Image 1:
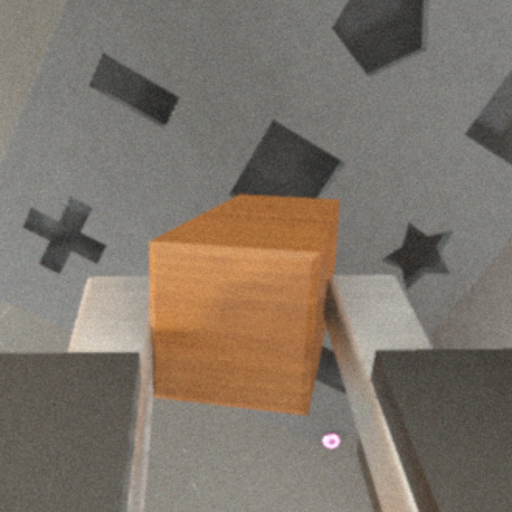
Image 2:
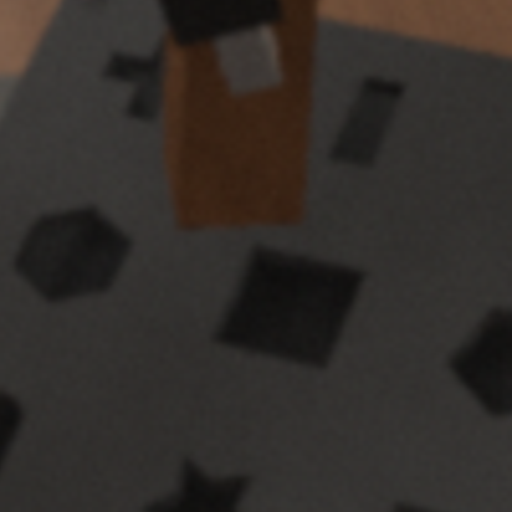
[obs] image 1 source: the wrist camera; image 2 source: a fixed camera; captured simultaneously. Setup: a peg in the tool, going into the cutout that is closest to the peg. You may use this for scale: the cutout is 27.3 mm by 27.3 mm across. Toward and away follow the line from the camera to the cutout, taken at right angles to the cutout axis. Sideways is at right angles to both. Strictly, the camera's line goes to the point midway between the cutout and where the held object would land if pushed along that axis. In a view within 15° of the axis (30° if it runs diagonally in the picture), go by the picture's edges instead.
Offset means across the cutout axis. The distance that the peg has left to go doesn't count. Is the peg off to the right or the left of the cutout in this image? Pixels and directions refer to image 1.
The left
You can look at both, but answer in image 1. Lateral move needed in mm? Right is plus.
6.5 mm
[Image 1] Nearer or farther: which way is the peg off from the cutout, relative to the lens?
Farther
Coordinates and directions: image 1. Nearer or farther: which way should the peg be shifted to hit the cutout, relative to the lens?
Nearer
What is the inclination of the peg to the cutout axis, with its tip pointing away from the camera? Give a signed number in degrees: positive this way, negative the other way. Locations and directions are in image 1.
16
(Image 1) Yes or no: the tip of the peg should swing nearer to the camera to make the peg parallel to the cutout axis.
Yes
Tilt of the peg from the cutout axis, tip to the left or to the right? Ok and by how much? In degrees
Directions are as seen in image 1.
Right, 8 degrees
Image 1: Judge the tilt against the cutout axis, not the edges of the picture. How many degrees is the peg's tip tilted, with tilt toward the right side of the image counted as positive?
8°
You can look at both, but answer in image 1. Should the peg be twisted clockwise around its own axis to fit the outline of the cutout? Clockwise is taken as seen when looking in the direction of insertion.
Yes
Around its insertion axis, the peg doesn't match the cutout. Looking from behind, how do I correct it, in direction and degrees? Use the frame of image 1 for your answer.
Clockwise by 29°
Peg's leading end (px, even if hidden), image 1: (286, 246)
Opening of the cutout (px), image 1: (286, 179)
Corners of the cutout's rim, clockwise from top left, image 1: (273, 119), (346, 163), (299, 234), (228, 195)
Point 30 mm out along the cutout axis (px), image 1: (298, 209)
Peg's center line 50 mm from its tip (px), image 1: (257, 289)
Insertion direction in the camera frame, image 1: [-0.02, -0.48, 0.88]
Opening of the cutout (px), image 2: (288, 305)
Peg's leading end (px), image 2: (231, 191)
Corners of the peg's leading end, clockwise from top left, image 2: (168, 160), (279, 154), (296, 223), (182, 230)
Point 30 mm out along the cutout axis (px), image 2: (273, 225)
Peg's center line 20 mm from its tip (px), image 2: (235, 116)
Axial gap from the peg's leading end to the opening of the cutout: 39.3 mm
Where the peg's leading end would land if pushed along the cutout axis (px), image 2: (252, 297)
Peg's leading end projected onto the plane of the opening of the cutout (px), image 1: (272, 201)
